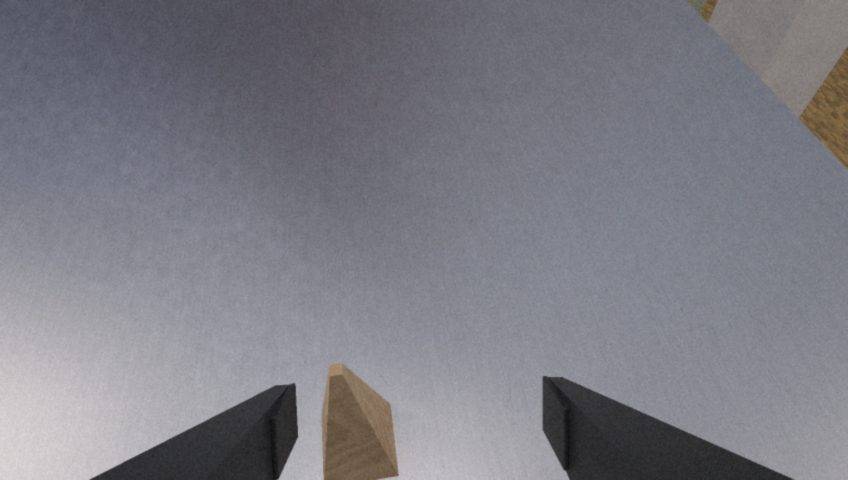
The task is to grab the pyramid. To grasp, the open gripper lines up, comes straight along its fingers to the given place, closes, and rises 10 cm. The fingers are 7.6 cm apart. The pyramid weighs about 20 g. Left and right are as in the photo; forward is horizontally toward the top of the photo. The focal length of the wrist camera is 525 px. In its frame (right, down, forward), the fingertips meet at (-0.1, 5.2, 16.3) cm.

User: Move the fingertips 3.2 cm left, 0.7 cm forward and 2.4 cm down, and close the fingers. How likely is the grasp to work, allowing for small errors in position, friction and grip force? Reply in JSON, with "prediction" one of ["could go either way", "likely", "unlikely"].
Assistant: {"prediction": "could go either way"}

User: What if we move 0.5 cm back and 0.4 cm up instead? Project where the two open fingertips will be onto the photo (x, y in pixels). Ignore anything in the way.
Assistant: (291, 422) and (546, 414)

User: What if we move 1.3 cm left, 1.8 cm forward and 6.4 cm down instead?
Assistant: (301, 424) and (479, 419)

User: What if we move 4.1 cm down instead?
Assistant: (318, 451) and (523, 445)
